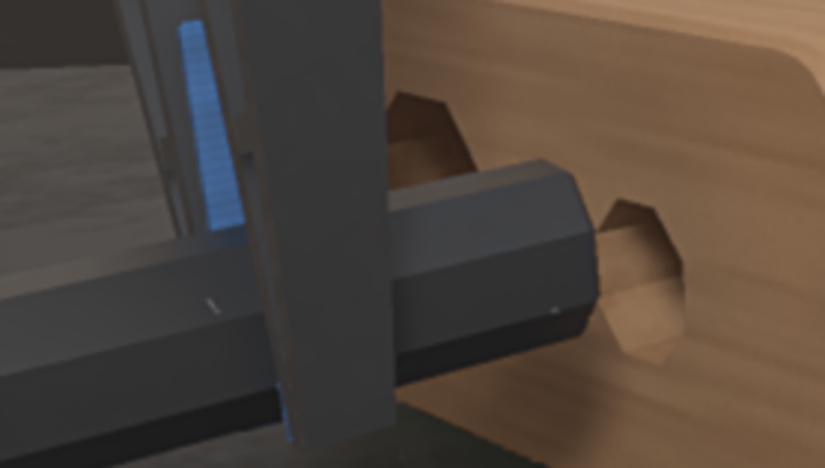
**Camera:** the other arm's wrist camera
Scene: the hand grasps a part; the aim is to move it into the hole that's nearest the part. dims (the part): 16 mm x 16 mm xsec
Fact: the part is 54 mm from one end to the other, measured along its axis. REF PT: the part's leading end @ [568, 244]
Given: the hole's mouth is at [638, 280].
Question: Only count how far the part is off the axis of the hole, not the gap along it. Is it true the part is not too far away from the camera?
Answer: Yes

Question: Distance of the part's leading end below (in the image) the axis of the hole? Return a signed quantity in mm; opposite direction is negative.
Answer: -5.2

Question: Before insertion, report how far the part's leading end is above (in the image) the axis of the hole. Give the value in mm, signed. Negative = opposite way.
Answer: 5.2

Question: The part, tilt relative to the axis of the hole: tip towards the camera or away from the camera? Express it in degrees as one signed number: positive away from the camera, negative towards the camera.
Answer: -11

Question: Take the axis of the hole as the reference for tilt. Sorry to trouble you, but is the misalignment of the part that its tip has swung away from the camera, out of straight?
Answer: No

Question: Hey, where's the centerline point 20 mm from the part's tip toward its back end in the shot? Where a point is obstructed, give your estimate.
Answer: [348, 299]

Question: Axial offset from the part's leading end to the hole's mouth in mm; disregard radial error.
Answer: 12.5 mm

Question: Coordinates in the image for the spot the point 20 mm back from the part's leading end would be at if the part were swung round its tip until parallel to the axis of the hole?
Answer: [362, 296]

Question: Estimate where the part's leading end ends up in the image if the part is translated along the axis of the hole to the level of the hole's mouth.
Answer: [681, 216]

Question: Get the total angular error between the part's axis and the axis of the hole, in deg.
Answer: 11
